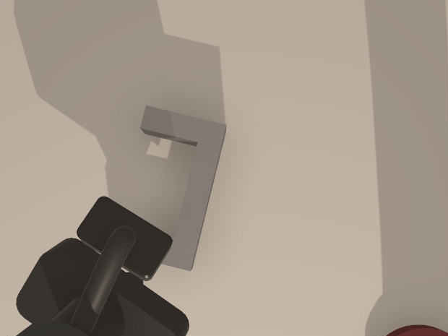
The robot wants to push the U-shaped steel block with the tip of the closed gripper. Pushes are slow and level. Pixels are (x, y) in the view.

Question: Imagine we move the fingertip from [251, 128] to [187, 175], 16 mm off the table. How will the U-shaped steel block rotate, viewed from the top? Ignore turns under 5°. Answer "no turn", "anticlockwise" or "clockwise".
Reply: anticlockwise
